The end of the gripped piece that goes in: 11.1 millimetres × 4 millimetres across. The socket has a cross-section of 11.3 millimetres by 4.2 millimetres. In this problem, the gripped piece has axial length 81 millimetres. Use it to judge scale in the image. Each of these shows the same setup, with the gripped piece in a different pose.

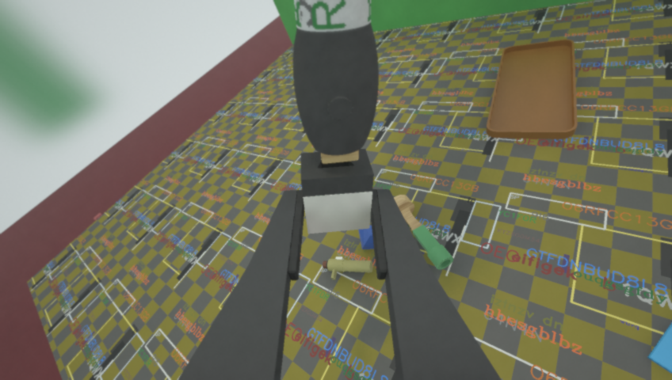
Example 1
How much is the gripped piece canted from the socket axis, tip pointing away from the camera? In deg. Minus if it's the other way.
9
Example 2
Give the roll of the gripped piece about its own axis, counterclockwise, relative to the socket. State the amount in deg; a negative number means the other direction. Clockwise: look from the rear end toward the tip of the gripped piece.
0
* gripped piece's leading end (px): (339,157)
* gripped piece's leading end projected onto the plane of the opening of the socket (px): (339,163)

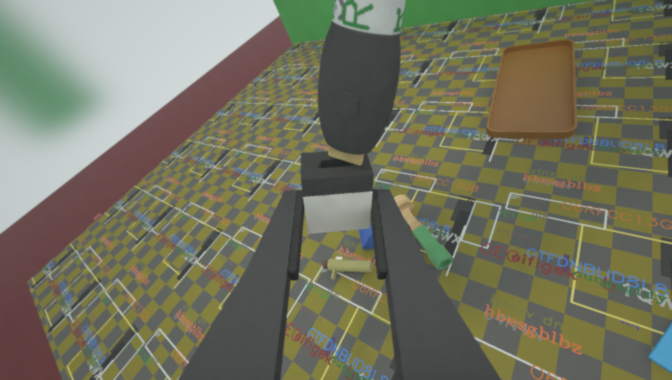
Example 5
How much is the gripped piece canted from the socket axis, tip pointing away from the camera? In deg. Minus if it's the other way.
6
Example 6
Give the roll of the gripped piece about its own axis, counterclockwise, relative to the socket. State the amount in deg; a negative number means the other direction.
-26
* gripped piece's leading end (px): (346,157)
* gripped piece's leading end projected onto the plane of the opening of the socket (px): (346,159)

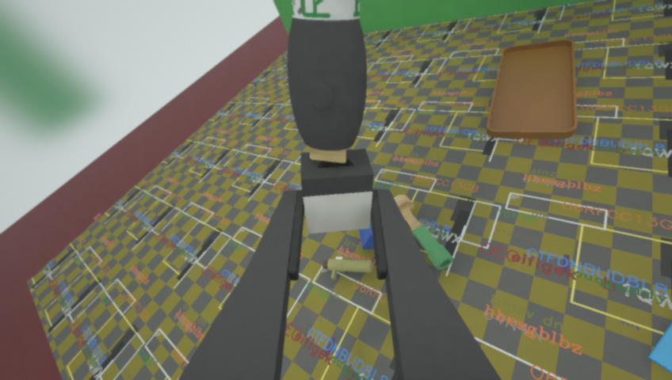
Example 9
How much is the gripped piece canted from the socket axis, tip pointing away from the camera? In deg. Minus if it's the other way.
-1
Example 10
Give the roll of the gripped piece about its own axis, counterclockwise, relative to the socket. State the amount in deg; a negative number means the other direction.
-16
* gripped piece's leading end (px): (329,157)
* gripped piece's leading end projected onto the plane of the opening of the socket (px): (329,162)

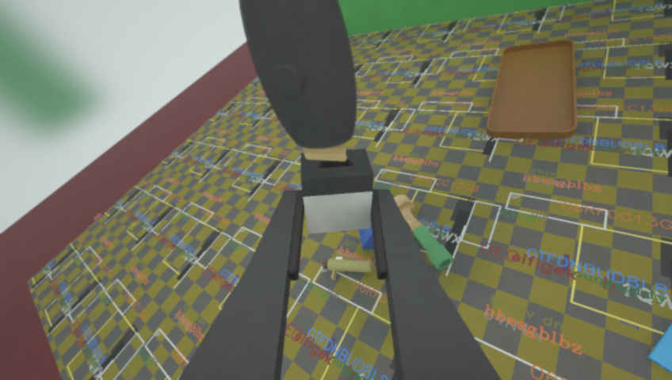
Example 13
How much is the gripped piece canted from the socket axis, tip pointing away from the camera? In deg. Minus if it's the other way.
1
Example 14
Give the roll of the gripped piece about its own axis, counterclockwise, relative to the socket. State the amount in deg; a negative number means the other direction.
-25
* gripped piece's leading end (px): (328,155)
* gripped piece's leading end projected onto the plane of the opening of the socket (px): (329,189)

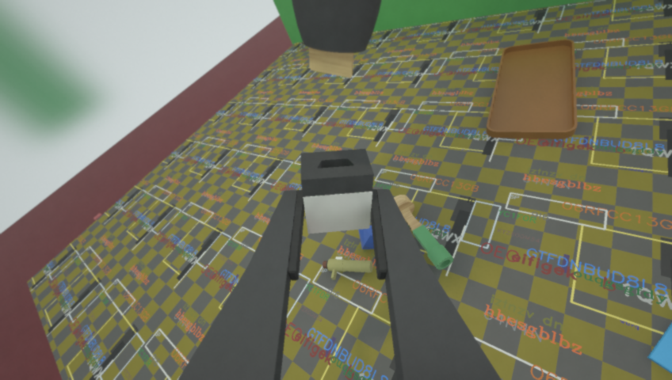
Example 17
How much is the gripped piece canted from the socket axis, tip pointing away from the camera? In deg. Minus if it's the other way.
1
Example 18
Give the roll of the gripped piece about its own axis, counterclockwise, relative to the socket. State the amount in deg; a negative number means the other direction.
-32
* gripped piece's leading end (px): (333,71)
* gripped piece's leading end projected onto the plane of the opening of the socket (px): (336,167)

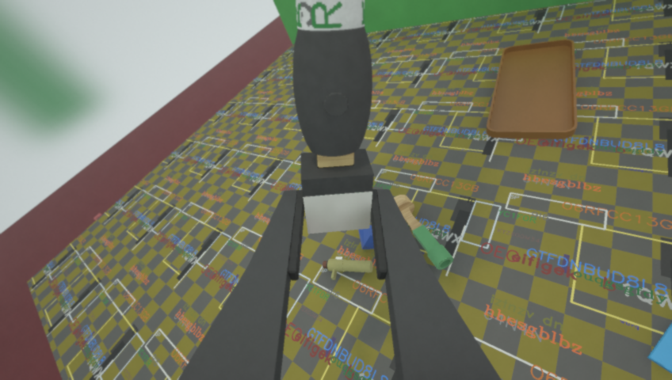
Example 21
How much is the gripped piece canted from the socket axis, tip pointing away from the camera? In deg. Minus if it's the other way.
0
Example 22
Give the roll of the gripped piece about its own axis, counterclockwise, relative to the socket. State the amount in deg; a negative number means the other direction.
0
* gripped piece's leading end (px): (335,162)
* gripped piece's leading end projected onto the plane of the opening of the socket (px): (335,163)

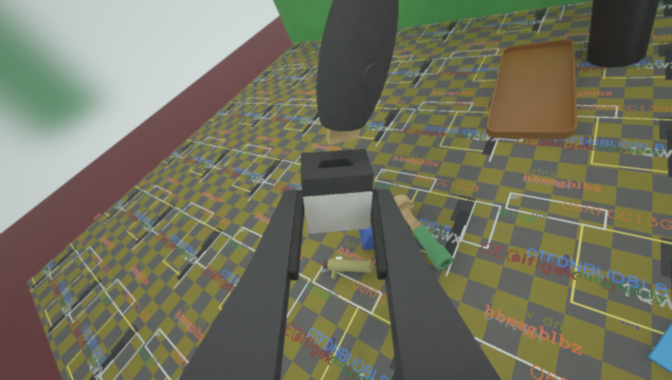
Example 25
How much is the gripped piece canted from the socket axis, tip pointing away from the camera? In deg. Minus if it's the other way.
2
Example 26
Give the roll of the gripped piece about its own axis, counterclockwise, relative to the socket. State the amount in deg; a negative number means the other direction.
28
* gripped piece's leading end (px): (340,138)
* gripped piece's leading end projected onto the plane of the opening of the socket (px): (340,156)

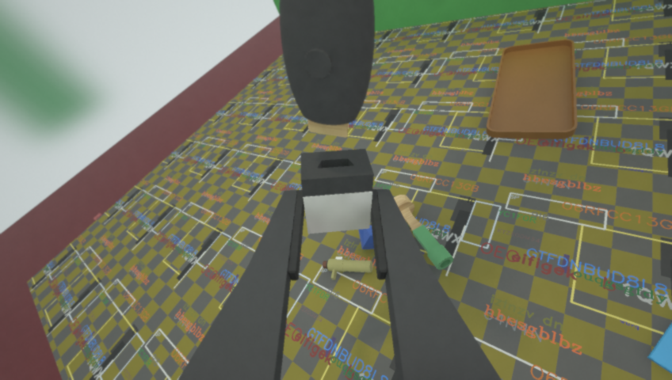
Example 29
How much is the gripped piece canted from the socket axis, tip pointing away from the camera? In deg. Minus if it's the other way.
9
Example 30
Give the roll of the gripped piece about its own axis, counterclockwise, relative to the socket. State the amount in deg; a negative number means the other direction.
-20
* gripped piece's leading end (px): (329,130)
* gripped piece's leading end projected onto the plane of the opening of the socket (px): (331,165)
